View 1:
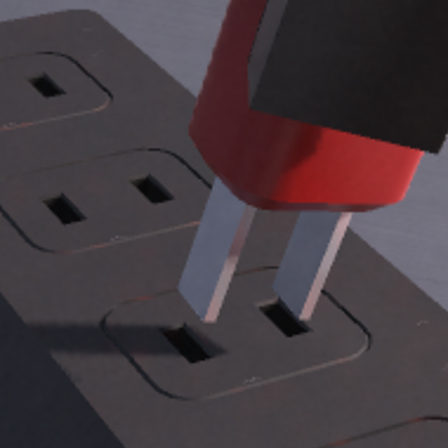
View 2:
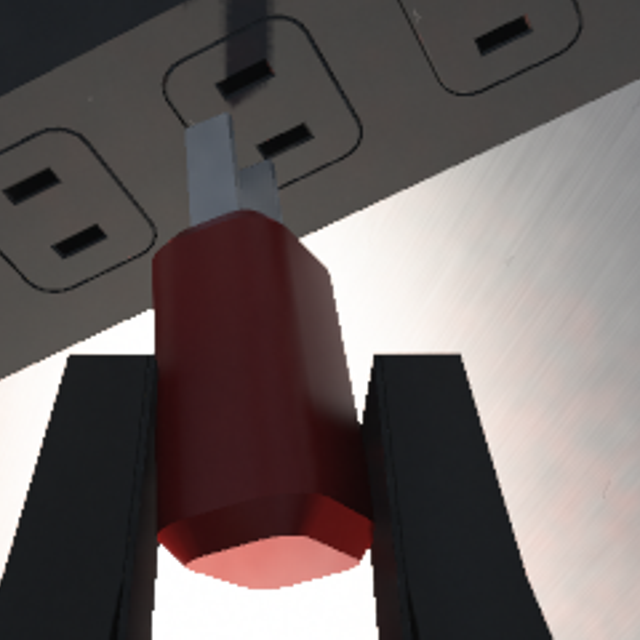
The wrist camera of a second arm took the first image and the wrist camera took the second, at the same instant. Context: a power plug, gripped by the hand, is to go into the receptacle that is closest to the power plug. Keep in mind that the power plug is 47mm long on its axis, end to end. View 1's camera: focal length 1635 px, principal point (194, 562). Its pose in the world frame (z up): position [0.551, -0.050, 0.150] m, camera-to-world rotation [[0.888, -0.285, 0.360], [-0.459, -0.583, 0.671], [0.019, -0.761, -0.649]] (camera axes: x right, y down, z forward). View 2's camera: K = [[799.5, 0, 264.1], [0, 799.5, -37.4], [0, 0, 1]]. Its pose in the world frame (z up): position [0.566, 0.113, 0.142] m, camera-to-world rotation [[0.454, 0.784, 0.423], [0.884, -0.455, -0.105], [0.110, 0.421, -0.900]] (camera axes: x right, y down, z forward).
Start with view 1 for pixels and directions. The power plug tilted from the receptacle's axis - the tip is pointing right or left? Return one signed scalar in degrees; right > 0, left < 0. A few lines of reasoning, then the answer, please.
Tip at (243, 307)
20 mm back along its center line: (303, 146)
If it were straight, that would be at (250, 140)
The difference has a component of 53.4 px right
At about 9.65 px/mm, that's 53.4 / 9.65 = 5.5 mm
Its tail end leans asin(5.5 / 20) = 16° that way, so its tip points left
So: -16
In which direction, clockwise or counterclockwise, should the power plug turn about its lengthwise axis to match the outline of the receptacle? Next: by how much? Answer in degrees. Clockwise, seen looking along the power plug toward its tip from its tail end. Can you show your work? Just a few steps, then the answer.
Across its tip, its midline runs from (189, 308) to (294, 305)
Matched to the receptacle, that would run from (188, 307) to (295, 306)
So it's rolled about 1° counterclockwise
So: 1° clockwise
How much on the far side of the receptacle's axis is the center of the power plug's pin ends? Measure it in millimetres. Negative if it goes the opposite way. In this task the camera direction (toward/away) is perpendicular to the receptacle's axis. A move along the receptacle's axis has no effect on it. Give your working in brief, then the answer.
View 1: tip at (243, 307), receptacle at (235, 329)
View 2: tip at (230, 144), receptacle at (265, 111)
Let g be the gap along the axis, d the offset away from view 1's camera, and s the offset to the right in view 1
s ≈ 0.8 mm
In view 1 it looks 2.5 mm out along the axis: 0.85 g + 0.53 d = 2.5
In view 2 it looks -5.5 mm across the axis (right is positive): 0.98 d - 0.2 s = -5.5
Solving: g = 6.3 mm, d = -5.4 mm
So: -5.4
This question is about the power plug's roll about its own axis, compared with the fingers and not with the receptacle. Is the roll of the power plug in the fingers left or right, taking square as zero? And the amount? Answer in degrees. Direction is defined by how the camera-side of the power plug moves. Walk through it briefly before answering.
Across its tip, its midline runs from (189, 308) to (294, 305)
Square in the fingers, that would run from (182, 291) to (302, 322)
So it's rolled about 26° right
So: 26° right
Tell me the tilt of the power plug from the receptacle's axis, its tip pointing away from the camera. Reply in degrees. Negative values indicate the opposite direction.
-2
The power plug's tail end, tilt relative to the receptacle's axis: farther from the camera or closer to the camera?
Farther
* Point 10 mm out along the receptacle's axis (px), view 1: (238, 253)
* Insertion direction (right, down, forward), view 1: [-0.02, 0.76, 0.65]
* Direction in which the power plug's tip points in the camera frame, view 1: [-0.30, 0.74, 0.61]
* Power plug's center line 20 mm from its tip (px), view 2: (246, 284)
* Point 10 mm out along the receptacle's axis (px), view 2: (273, 155)
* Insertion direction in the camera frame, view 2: [-0.11, -0.42, 0.90]
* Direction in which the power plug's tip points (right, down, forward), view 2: [-0.12, -0.66, 0.75]
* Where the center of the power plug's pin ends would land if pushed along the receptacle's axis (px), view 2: (227, 116)
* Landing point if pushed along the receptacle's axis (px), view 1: (240, 355)
